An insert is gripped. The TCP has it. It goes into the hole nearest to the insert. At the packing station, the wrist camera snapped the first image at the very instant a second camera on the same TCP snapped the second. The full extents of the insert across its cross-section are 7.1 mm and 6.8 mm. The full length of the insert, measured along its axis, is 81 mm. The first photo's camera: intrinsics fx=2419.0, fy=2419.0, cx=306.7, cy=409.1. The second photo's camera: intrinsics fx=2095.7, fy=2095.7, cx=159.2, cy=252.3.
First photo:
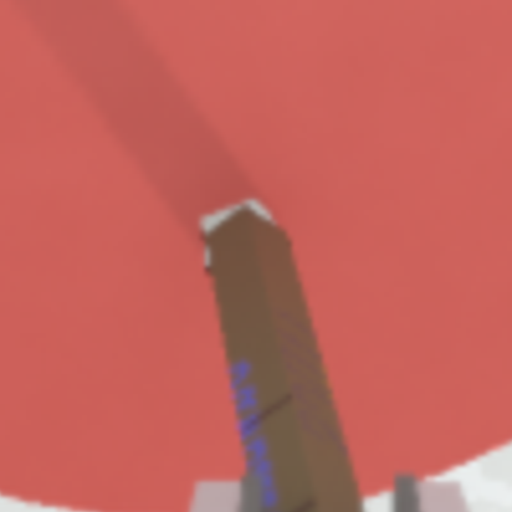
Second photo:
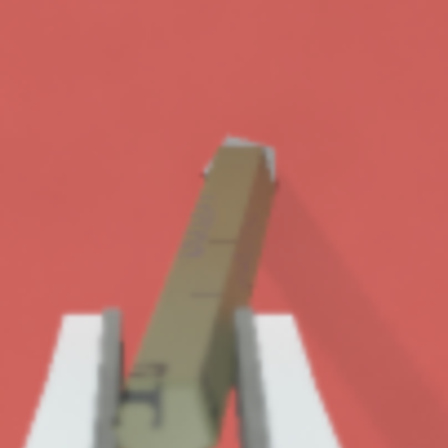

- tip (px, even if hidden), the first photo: [244, 244]
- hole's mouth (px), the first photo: [242, 244]
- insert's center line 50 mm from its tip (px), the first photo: [301, 490]
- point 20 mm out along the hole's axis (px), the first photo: [244, 314]
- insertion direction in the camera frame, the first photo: [-0.03, -0.34, 0.94]
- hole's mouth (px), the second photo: [242, 173]
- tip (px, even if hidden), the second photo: [240, 175]
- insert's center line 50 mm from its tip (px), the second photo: [200, 302]
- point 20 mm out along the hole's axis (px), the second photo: [243, 228]
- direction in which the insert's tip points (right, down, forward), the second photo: [0.10, -0.23, 0.97]
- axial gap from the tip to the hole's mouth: 0 mm
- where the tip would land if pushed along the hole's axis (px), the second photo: [240, 174]
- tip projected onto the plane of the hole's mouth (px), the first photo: [244, 242]

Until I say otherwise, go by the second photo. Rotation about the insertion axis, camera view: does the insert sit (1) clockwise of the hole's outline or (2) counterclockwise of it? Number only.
2

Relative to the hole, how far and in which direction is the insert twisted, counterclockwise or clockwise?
It's twisted 15° counterclockwise.

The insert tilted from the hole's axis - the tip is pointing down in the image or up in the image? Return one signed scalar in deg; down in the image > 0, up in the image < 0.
3

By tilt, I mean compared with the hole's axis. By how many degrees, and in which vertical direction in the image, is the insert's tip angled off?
3° down

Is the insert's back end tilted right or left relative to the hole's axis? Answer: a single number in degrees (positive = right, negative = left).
-4

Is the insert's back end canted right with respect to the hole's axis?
no
